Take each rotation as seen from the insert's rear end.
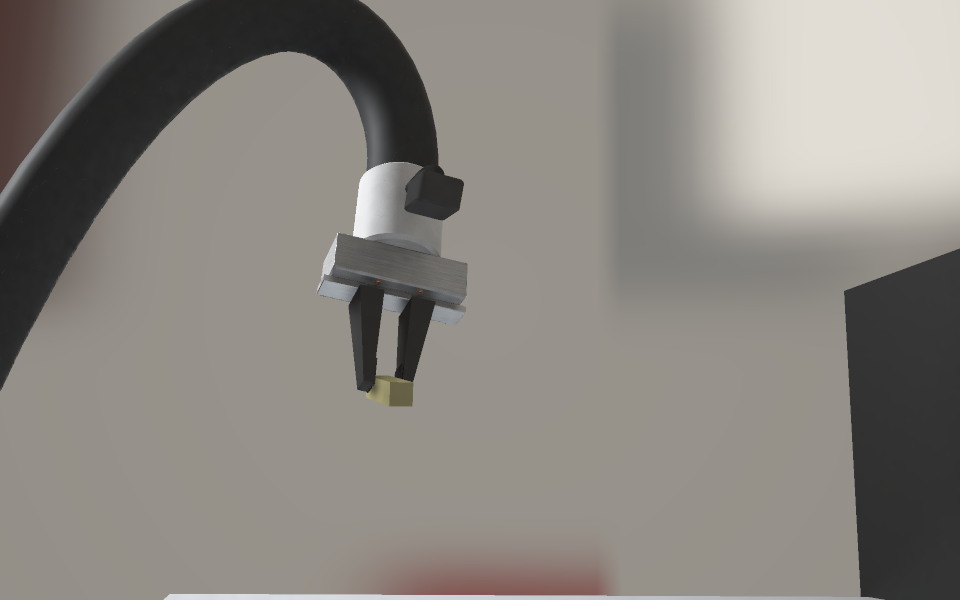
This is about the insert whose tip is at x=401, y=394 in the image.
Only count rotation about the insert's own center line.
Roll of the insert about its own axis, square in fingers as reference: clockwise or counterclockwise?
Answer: clockwise

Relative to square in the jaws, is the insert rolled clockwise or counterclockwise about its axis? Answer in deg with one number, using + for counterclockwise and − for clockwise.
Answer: -10
